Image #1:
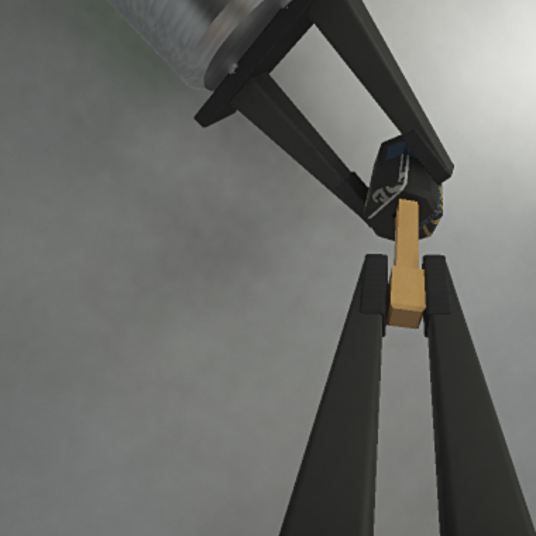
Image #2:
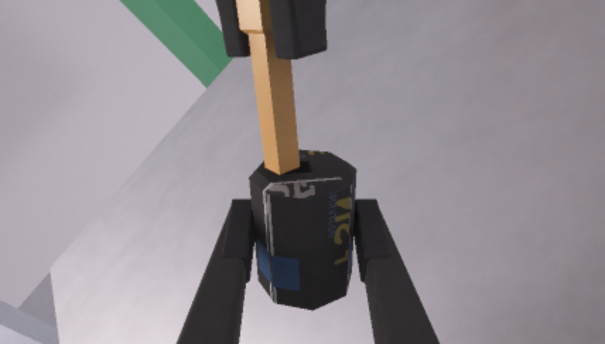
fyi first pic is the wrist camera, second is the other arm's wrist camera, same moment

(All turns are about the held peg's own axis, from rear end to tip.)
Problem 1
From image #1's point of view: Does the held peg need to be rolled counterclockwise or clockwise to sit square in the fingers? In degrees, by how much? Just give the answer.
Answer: Counterclockwise, 9°
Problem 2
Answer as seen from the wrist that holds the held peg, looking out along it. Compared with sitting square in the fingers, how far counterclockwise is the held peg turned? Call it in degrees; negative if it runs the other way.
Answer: -9
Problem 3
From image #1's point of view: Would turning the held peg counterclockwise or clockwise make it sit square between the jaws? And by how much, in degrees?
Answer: Counterclockwise, 9°
